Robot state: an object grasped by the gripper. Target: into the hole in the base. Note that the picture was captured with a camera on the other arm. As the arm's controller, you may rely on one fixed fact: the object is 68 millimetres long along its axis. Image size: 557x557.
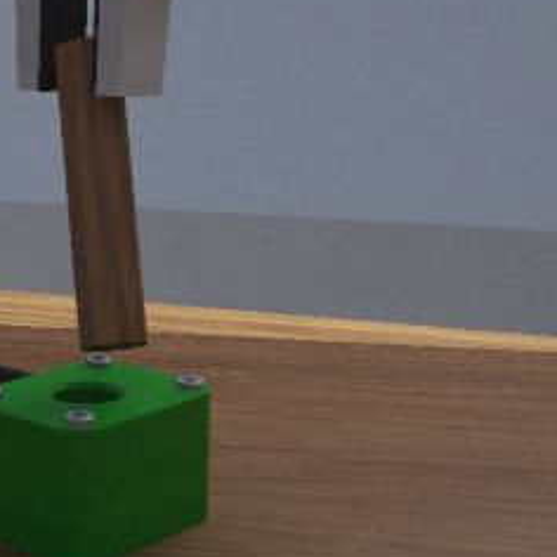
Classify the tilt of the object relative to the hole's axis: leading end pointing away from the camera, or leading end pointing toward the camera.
Toward

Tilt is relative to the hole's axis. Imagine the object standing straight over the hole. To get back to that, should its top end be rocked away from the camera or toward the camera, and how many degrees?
Toward the camera, 21 degrees.

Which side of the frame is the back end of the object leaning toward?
Left

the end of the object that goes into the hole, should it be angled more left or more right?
left

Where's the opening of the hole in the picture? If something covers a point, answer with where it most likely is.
(86, 392)

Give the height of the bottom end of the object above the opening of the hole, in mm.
10 mm

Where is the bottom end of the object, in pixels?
(114, 346)

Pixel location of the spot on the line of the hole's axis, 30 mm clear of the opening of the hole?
(86, 257)

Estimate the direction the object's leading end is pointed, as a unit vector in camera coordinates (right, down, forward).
[0.07, 0.98, -0.16]

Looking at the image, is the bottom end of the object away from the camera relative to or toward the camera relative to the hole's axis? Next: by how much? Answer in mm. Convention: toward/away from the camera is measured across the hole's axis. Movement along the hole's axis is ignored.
Away, 2 mm

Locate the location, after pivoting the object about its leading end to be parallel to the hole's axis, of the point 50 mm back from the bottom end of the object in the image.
(115, 116)

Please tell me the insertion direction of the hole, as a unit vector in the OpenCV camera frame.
[0.02, 0.98, 0.21]

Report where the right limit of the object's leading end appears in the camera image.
(148, 344)

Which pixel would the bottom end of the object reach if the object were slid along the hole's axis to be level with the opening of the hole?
(113, 390)
